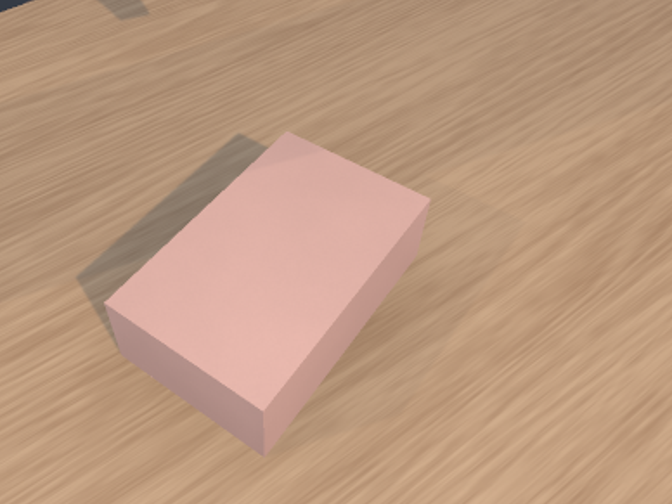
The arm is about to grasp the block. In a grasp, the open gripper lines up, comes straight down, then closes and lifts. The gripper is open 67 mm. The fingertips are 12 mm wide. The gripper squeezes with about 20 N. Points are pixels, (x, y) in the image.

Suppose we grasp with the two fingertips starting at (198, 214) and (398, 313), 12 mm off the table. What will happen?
It's held firmly, and lifts cleanly.
